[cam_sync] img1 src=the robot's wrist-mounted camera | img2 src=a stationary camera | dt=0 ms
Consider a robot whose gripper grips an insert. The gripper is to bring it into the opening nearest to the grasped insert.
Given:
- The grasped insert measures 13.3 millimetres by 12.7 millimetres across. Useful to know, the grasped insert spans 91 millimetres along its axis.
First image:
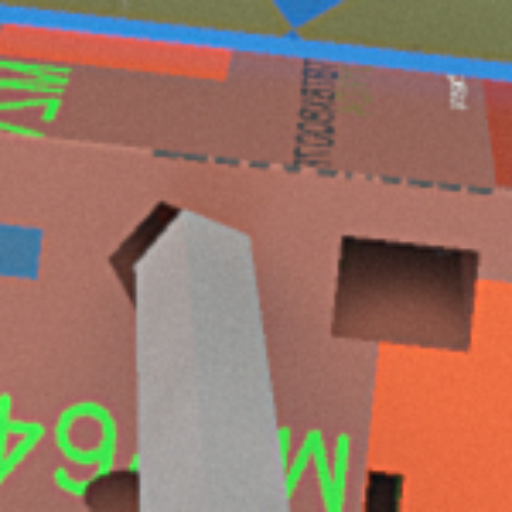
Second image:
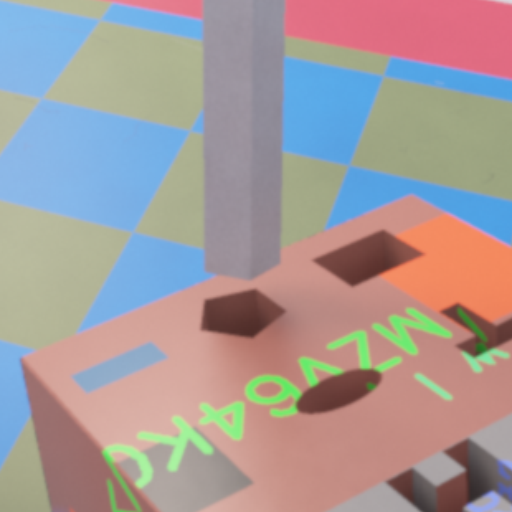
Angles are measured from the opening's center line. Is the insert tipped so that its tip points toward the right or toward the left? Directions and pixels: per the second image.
Its tip points toward the left.
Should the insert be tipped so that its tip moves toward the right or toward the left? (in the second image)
Its tip should move toward the right.
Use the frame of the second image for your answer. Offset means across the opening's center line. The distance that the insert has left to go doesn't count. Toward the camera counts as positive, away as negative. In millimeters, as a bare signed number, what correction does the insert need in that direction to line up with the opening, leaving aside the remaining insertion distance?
4.4
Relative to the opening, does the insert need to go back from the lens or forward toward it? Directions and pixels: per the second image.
Forward toward the lens, 4.4 mm.
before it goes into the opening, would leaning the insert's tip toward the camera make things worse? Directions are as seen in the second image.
yes
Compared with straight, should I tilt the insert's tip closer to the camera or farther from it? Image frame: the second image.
Farther from the camera.
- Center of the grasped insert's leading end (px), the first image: (196, 269)
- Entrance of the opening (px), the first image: (174, 266)
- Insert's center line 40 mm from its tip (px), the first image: (211, 455)
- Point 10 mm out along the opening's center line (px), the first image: (165, 306)
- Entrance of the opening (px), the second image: (239, 313)
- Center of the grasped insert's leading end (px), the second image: (239, 262)
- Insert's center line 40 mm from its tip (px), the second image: (240, 36)
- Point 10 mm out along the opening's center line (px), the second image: (234, 263)
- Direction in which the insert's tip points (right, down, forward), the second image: [0.02, 0.92, 0.38]
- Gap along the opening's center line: 7.3 mm
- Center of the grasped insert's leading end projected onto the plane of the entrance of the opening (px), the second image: (243, 298)
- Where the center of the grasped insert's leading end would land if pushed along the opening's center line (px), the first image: (201, 241)
